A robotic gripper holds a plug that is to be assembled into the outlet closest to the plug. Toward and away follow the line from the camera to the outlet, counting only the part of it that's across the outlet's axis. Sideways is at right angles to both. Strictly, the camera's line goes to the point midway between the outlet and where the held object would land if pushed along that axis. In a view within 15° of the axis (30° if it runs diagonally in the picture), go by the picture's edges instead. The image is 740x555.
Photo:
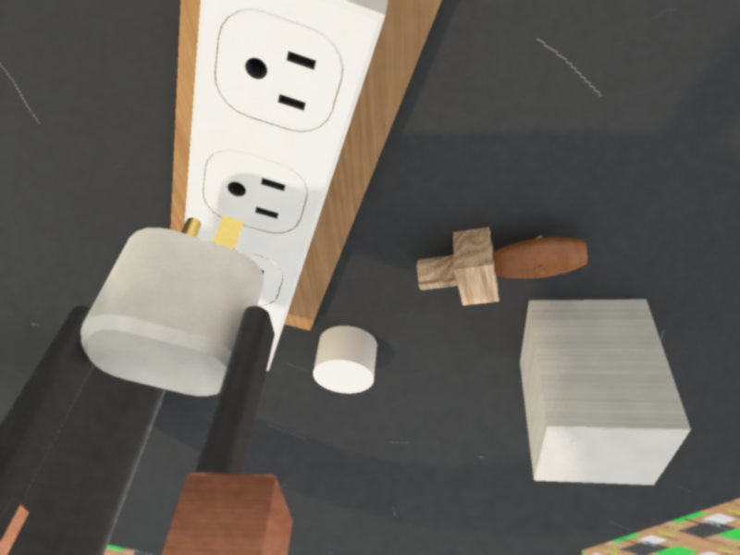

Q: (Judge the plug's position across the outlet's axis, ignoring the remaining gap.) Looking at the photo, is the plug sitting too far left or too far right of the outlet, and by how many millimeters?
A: Too far left, 7.8 mm
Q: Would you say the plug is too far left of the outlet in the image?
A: Yes
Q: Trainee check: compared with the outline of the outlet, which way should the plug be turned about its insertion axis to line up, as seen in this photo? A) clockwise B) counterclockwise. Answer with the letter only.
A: B
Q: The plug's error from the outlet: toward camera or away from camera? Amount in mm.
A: Away from camera, 5.6 mm.
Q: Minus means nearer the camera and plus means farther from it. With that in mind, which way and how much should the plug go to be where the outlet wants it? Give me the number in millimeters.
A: -5.6 mm
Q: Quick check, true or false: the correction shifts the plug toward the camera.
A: True
